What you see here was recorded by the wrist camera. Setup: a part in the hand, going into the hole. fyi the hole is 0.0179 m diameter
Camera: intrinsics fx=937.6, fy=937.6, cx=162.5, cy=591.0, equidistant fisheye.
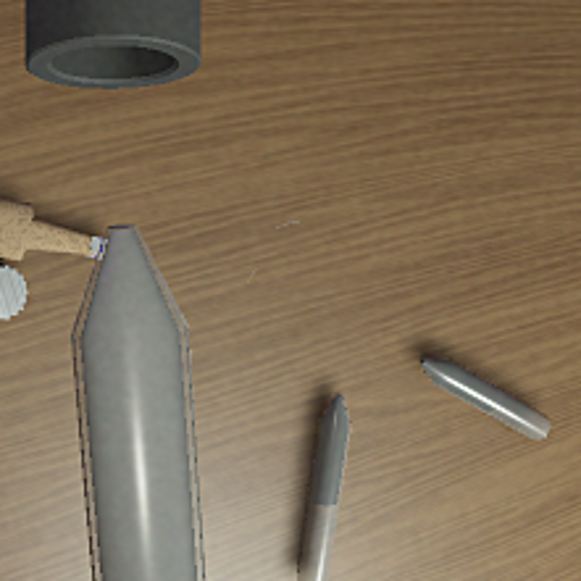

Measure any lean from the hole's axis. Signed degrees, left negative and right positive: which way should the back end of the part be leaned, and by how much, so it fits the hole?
-4°
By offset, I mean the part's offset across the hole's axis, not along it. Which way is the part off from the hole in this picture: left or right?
right
